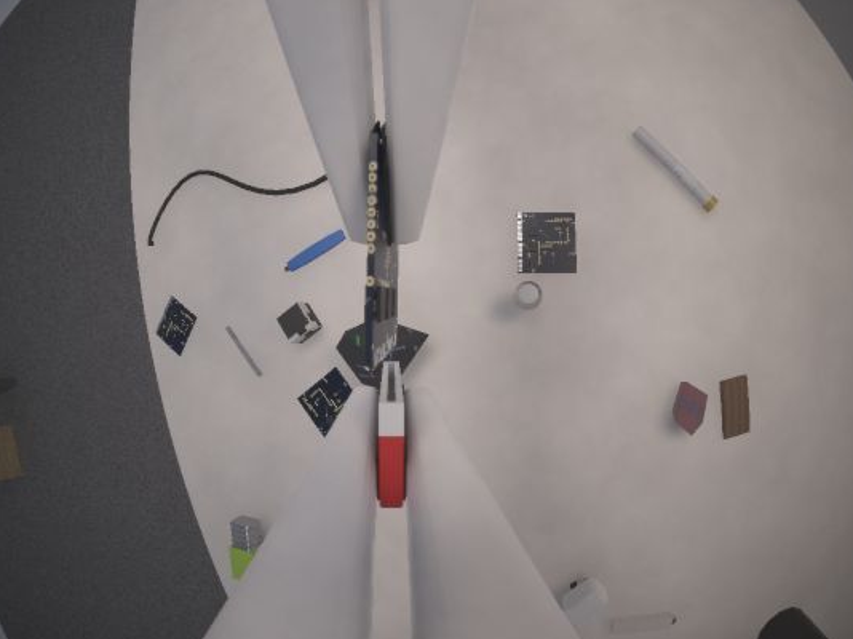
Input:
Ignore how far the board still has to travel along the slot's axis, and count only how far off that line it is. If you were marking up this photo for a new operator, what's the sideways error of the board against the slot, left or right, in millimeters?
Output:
Left, 1.8 mm

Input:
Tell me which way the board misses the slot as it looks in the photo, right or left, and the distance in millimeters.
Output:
Left, 1.8 millimeters

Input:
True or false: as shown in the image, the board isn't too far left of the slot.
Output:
False
